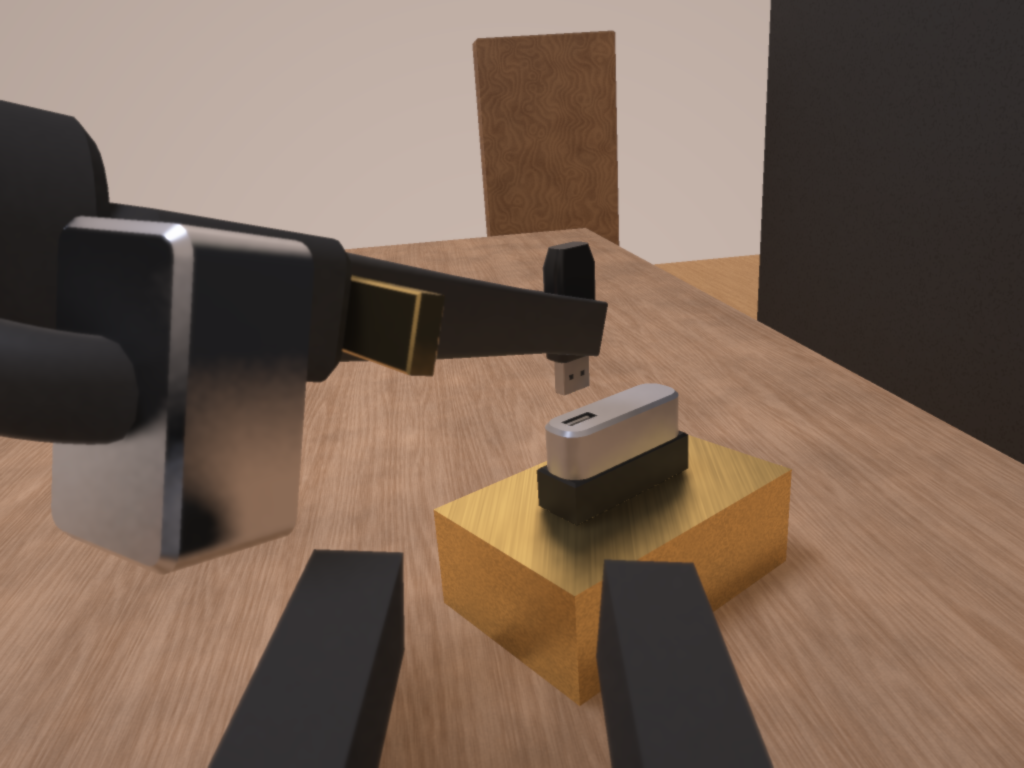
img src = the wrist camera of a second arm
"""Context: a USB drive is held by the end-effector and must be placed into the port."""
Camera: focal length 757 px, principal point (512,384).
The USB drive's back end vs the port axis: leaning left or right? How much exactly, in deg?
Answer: Right, 1 degree
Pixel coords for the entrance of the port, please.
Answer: (579,418)
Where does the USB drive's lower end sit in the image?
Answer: (572,389)
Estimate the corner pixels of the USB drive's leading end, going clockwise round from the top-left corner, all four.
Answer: (554,392), (580,383), (589,386), (564,396)
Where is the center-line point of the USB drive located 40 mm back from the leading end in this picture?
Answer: (569,271)
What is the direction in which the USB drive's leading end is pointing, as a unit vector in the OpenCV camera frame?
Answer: [0.05, 0.94, 0.35]
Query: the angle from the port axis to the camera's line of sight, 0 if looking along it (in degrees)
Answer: 68 degrees
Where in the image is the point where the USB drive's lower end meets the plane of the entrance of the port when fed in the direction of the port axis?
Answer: (573,416)
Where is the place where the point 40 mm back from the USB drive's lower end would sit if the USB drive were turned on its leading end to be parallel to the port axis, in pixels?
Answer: (567,270)
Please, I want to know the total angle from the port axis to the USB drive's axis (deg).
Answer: 1 degree
